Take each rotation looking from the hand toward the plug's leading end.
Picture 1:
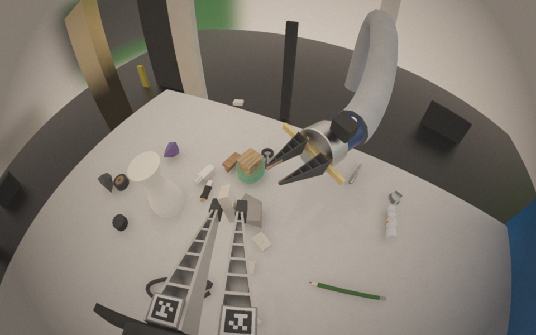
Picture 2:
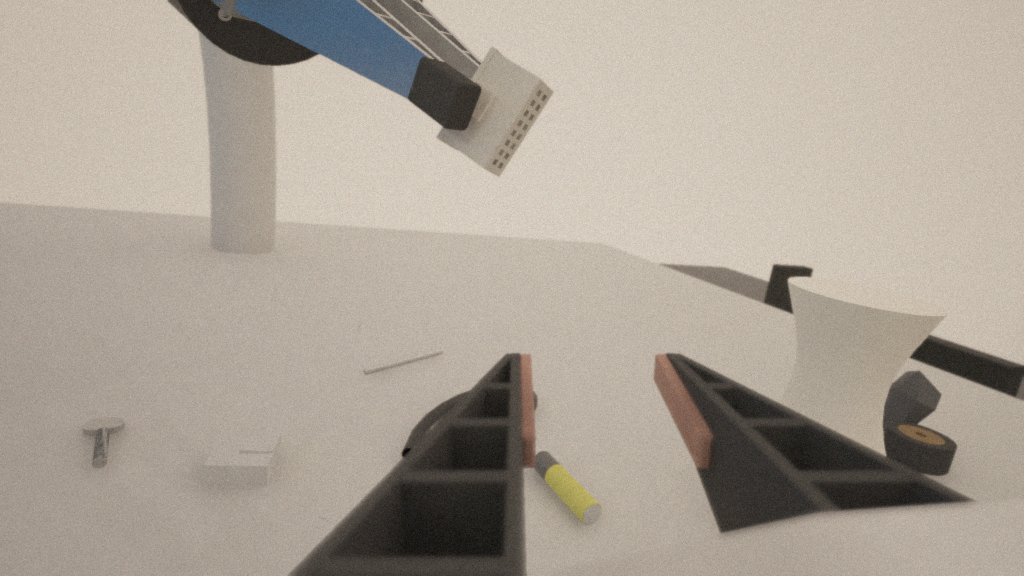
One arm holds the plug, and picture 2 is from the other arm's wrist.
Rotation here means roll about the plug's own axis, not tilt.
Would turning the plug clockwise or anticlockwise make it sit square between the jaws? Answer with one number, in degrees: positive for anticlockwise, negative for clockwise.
-18
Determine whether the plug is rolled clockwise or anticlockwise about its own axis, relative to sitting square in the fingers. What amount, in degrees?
18° anticlockwise
